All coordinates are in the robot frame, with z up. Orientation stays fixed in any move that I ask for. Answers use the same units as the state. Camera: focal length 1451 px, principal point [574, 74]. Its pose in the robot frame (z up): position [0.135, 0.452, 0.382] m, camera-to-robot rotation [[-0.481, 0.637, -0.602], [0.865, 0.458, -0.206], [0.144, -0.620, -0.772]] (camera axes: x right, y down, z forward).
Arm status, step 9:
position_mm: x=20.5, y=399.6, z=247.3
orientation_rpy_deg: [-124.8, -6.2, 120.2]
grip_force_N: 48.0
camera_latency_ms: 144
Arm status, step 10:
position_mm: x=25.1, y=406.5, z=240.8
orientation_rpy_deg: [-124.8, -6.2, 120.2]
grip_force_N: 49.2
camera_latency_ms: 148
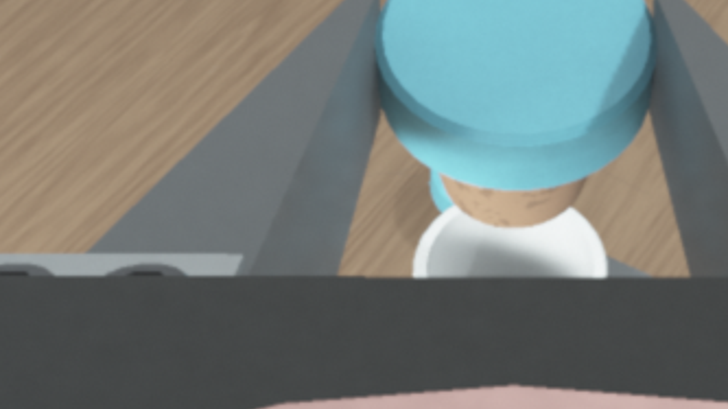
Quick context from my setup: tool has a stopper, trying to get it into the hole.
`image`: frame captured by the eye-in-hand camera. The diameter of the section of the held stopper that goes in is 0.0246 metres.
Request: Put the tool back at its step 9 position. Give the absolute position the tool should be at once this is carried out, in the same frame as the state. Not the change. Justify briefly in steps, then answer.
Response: Now at x=25.1, y=406.5, z=240.8
Move by x=-4.6, y=-6.9, z=6.5
x: 25.1 - 4.6 = 20.5
y: 406.5 - 6.9 = 399.6
z: 240.8 + 6.5 = 247.3
Final answer: x=20.5, y=399.6, z=247.3
